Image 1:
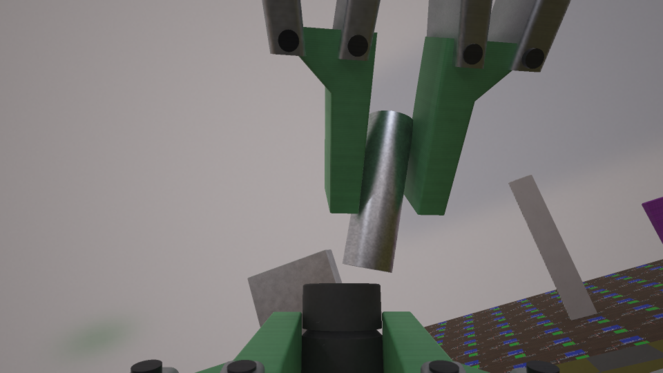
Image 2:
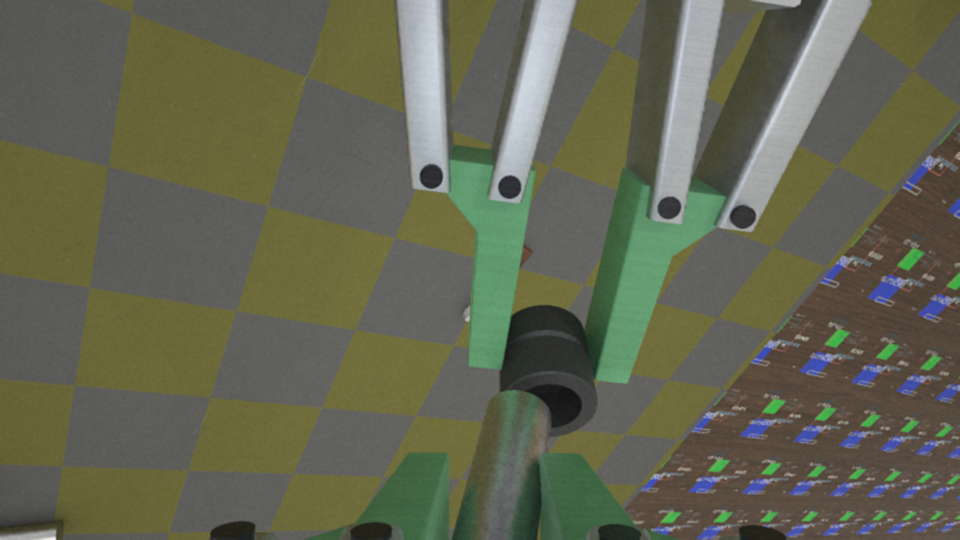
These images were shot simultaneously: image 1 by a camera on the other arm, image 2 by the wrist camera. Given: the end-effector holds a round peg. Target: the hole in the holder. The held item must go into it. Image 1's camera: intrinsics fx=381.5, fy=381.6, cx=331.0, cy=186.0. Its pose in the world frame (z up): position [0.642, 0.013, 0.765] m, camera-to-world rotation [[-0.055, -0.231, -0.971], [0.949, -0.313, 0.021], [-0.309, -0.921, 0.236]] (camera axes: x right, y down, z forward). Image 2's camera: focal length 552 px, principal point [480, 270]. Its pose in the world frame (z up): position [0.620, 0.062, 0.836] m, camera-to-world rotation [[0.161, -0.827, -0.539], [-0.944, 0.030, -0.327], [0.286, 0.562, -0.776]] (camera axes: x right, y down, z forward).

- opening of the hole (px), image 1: [341, 284]
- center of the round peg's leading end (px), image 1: [366, 268]
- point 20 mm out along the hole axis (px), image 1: [340, 213]
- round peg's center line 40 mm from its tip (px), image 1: [388, 133]
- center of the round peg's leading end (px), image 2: [518, 415]
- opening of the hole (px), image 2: [548, 407]
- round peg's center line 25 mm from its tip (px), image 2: [498, 519]
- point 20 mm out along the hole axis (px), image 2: [557, 489]
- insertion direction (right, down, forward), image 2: [0.02, -0.58, 0.81]
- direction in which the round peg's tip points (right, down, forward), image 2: [0.20, -0.49, 0.85]
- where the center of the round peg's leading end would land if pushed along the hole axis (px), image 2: [517, 399]
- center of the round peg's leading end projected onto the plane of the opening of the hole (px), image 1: [367, 284]

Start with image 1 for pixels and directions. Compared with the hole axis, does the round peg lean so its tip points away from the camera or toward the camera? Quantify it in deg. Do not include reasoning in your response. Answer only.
away, 3.6°

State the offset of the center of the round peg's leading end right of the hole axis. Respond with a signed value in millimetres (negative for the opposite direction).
+7

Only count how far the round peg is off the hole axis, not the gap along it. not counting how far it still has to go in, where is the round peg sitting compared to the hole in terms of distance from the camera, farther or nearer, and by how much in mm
nearer, 1 mm

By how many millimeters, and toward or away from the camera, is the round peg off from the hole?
1 mm toward the camera.

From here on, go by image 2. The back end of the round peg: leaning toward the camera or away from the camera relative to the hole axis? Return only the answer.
toward

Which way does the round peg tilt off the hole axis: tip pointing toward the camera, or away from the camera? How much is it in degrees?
away, 6.3°
